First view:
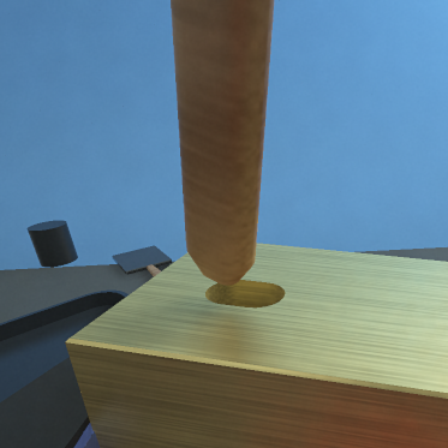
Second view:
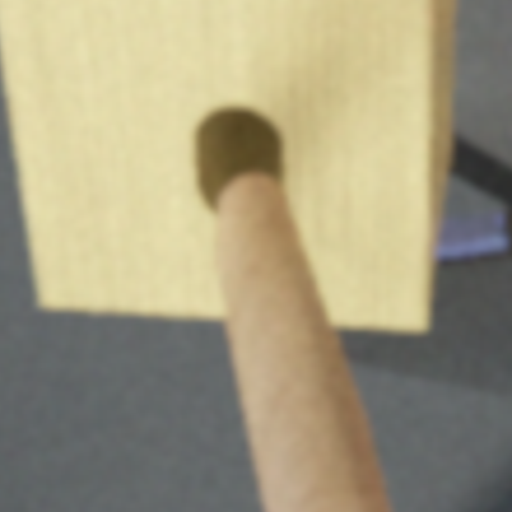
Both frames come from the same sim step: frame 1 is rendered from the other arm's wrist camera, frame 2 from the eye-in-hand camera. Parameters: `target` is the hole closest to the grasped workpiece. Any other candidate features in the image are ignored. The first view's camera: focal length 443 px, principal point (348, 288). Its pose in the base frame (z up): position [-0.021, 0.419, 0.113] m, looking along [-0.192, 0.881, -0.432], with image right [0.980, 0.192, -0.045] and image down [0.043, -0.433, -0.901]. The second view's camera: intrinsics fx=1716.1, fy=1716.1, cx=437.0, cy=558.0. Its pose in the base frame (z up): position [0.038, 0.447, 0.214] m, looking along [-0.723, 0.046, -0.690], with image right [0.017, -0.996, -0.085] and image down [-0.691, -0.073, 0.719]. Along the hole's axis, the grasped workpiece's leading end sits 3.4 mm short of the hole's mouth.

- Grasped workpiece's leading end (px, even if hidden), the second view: (247, 216)
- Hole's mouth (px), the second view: (239, 166)
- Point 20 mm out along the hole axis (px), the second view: (200, 289)
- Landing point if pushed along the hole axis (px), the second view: (253, 197)
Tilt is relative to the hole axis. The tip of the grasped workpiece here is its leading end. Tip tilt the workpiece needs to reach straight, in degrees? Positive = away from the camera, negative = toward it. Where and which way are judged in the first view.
-19°
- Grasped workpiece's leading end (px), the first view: (221, 273)
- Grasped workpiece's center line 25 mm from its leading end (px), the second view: (275, 316)
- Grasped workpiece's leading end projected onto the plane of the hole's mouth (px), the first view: (223, 293)
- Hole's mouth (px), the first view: (245, 292)
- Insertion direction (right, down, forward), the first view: [-0.03, 0.89, 0.45]
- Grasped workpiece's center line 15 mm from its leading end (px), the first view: (221, 185)
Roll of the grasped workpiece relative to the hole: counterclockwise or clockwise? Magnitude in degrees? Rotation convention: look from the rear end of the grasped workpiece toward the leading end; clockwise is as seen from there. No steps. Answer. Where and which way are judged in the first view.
11 degrees clockwise
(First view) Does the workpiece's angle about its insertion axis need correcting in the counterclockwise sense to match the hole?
Yes.
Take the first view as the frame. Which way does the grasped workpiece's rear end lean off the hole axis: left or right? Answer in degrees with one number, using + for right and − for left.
5
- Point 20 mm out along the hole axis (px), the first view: (233, 157)
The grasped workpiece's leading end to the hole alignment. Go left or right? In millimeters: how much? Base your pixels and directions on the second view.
2.0 mm left
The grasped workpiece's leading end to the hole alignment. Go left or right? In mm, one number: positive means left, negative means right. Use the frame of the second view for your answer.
2.0
